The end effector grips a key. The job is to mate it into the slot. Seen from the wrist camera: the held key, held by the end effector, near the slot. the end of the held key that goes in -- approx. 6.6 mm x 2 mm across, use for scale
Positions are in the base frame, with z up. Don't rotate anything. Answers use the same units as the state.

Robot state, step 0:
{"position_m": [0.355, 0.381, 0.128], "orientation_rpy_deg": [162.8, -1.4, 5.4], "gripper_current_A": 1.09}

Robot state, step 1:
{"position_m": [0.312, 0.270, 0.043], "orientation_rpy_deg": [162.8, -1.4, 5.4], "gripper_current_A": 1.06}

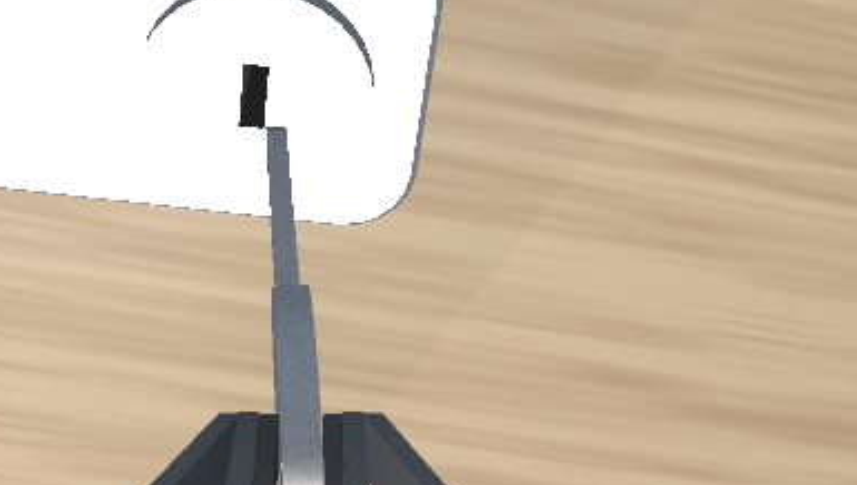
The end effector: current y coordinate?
0.270
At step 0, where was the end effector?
[0.355, 0.381, 0.128]
